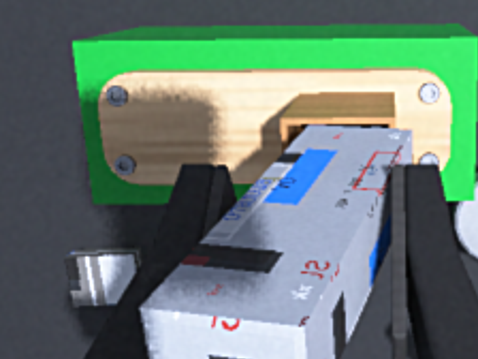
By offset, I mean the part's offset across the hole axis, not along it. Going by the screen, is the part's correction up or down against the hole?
The correction is down on the screen.
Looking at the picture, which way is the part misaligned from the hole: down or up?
Up
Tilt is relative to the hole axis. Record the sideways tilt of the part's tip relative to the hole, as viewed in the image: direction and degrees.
Right, 12°
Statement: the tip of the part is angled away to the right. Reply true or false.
true
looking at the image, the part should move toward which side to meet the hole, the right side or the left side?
the left side
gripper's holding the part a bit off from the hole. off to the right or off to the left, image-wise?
to the right
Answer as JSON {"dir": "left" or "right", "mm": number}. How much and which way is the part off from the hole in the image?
{"dir": "right", "mm": 5}
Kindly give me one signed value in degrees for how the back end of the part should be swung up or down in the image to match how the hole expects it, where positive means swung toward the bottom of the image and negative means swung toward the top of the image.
-8°
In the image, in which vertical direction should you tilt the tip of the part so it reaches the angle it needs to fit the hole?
Down
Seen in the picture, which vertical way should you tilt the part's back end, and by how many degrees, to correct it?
Up, 8°
